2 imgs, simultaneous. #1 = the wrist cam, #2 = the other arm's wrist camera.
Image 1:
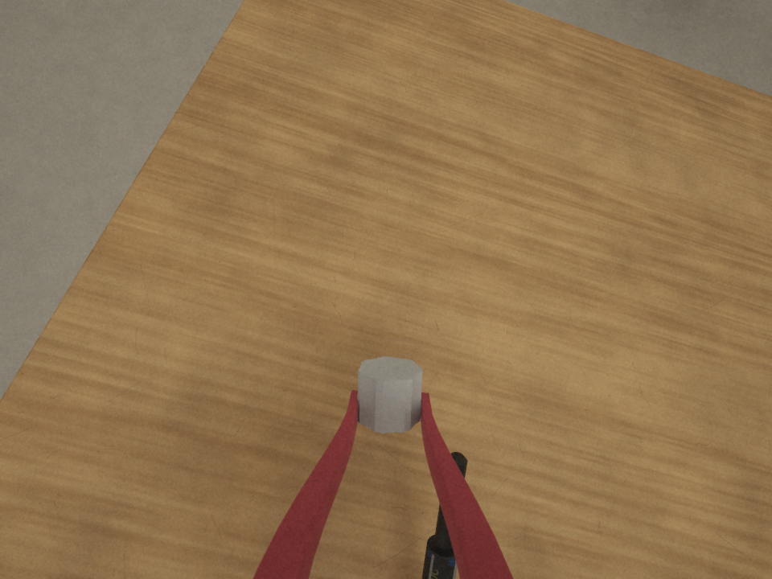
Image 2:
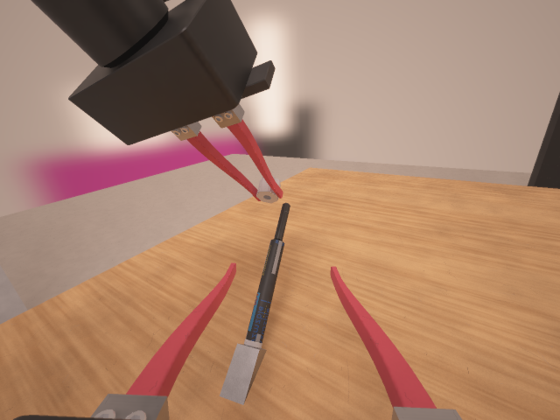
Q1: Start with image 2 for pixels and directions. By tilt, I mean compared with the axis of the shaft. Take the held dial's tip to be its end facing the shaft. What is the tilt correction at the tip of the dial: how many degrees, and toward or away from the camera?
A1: 3.2° away from the camera
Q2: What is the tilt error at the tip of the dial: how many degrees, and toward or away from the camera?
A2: 3.2° toward the camera
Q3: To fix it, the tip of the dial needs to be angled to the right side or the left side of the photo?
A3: It needs to be angled to the left side.
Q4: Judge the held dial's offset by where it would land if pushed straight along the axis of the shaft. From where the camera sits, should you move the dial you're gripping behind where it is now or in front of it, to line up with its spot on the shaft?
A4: In front
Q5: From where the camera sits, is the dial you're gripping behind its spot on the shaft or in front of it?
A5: Behind
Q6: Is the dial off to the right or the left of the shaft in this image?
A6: The left
